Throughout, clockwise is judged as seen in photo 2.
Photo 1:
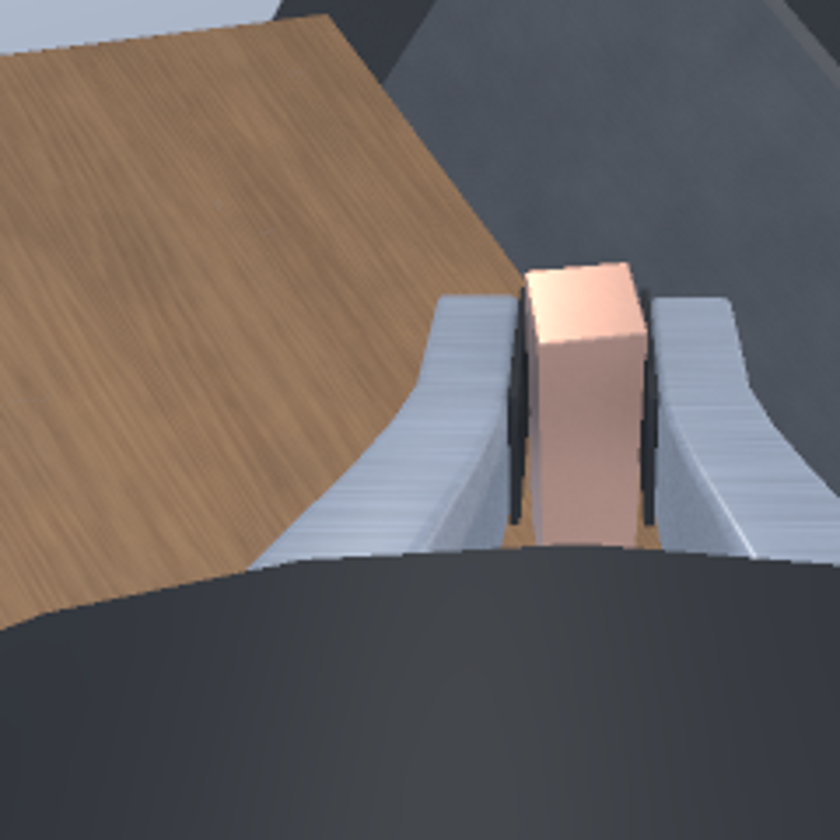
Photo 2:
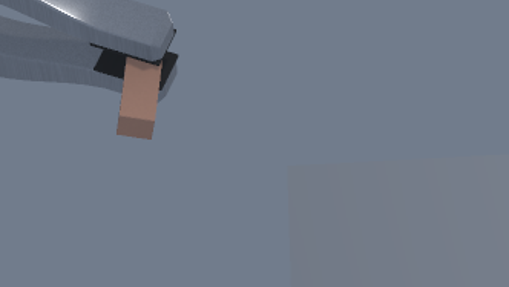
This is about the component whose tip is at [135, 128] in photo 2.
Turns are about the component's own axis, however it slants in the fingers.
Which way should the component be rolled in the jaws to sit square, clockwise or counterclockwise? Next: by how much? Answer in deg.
Counterclockwise, 10 degrees

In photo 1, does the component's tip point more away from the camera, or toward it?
Away
